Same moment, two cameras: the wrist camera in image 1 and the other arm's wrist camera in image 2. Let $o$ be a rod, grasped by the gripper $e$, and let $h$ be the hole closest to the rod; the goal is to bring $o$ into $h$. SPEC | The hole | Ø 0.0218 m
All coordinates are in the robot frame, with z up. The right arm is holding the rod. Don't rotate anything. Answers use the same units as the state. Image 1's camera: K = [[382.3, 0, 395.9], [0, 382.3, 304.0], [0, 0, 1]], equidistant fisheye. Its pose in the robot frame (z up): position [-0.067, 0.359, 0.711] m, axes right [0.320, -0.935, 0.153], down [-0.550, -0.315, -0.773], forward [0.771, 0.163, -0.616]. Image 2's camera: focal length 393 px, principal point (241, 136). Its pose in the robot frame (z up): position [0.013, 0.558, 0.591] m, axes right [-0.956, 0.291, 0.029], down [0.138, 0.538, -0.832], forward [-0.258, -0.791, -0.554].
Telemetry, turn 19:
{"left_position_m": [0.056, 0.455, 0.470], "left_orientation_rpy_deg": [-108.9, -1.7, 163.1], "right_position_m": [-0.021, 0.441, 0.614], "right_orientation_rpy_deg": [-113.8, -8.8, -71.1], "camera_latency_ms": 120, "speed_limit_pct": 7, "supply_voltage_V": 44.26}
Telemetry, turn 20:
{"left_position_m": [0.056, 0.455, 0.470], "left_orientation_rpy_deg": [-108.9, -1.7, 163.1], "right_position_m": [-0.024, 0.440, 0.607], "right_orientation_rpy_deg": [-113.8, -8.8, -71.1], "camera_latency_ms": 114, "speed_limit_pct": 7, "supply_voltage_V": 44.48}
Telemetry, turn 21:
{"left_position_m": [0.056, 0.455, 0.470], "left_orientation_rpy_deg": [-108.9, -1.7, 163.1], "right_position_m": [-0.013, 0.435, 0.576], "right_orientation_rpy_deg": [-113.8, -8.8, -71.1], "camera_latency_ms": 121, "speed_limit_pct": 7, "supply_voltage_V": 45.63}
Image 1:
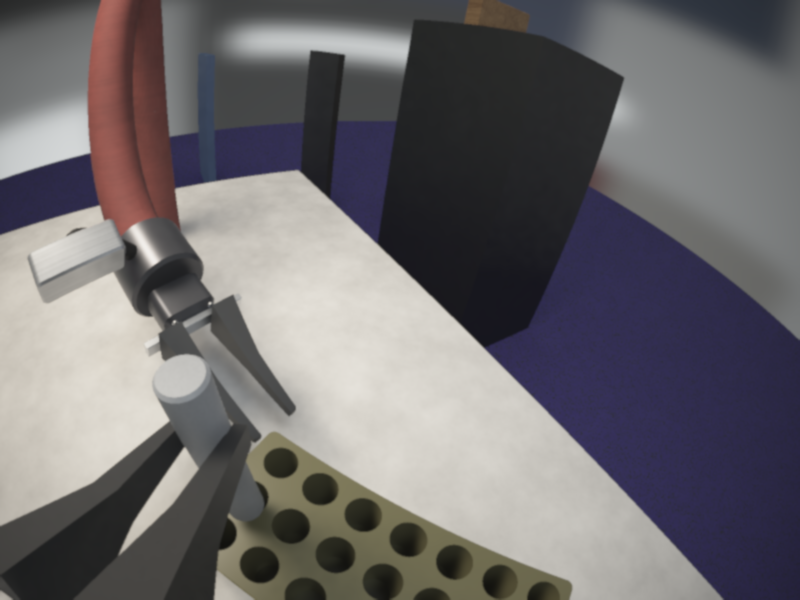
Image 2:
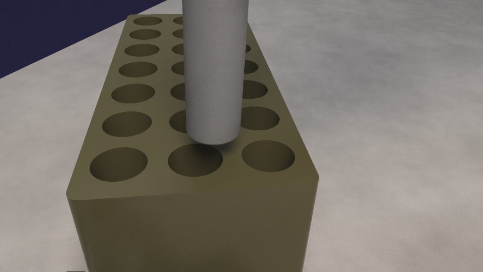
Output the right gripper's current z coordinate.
0.576 m
